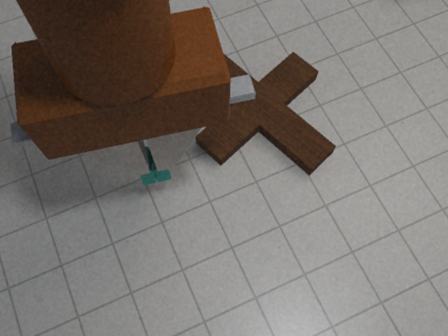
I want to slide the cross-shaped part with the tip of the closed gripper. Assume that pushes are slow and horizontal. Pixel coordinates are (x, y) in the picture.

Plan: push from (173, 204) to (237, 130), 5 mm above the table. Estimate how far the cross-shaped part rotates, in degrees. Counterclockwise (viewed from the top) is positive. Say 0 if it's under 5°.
0
